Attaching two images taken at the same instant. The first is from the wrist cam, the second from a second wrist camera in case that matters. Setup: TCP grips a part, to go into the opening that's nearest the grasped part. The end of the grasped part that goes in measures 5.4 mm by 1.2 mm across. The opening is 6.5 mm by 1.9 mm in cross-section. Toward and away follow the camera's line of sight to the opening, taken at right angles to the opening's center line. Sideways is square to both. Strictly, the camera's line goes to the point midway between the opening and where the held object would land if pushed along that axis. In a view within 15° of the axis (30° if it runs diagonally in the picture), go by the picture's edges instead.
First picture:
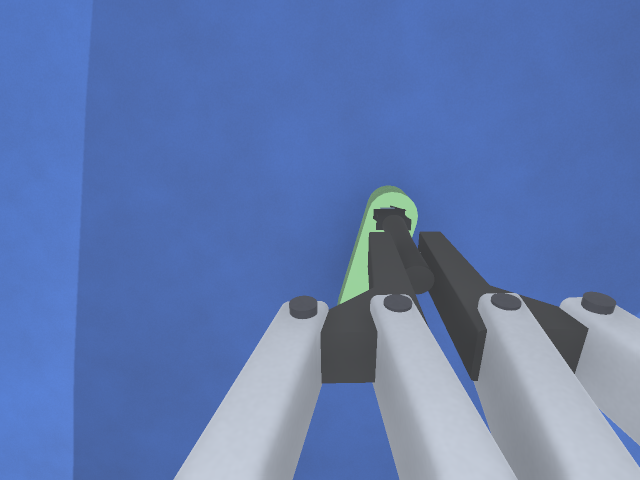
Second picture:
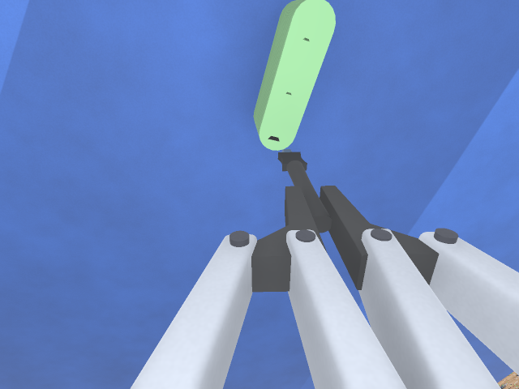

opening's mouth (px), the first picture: (397, 210)
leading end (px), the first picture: (386, 208)
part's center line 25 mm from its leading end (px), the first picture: (394, 226)
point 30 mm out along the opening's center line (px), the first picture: (404, 223)
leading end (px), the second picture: (286, 150)
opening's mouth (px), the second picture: (274, 138)
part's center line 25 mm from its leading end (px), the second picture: (295, 169)
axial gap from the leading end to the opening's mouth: 11.4 mm
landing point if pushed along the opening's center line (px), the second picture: (282, 141)
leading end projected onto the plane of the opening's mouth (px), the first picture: (385, 204)
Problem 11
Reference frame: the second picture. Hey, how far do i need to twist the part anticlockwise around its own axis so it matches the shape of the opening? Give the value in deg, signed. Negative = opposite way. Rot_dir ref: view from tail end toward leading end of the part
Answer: -16
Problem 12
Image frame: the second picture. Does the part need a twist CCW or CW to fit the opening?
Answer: It needs a 16° twist CW.
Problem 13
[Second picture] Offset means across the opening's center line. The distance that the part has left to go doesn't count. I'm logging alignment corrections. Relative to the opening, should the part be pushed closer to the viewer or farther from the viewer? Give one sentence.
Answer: It should be pushed closer to the viewer.
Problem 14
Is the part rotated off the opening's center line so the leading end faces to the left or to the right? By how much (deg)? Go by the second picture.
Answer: 0°
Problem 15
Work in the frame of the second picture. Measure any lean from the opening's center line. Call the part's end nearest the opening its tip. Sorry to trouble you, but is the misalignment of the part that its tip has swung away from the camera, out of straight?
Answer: Yes
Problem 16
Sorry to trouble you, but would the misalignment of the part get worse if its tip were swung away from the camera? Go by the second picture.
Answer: Yes
